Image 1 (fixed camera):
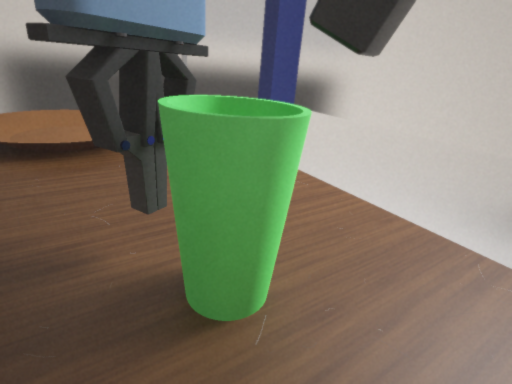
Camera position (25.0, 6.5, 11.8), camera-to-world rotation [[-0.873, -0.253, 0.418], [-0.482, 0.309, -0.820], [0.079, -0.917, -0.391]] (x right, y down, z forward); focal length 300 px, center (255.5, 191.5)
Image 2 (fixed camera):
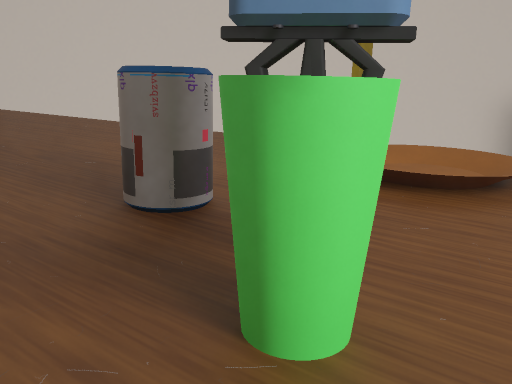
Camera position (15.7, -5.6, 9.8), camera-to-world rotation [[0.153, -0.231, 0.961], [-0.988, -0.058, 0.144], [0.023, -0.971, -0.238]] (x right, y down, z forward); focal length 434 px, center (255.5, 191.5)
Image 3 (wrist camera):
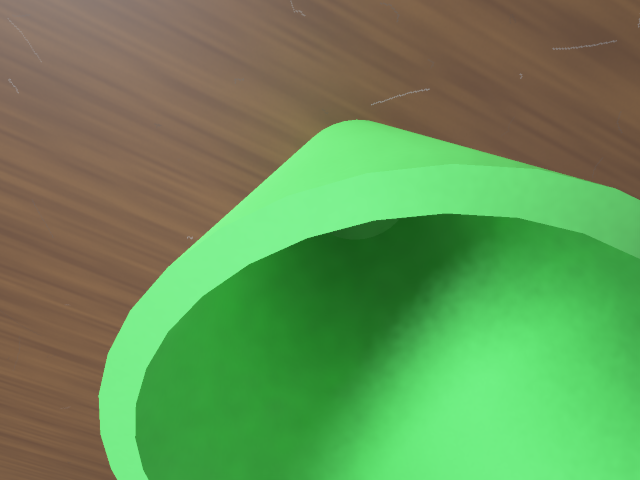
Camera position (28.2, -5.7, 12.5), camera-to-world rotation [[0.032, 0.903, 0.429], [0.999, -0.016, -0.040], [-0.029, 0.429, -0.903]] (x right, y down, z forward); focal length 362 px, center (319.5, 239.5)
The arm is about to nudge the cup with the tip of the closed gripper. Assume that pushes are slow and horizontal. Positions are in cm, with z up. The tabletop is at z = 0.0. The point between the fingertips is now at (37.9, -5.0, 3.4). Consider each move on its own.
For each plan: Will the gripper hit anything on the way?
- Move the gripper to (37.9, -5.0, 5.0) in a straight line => No
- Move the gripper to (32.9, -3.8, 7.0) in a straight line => Yes
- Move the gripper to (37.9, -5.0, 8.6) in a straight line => No
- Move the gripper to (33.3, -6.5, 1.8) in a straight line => Yes
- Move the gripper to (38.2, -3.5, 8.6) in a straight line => No
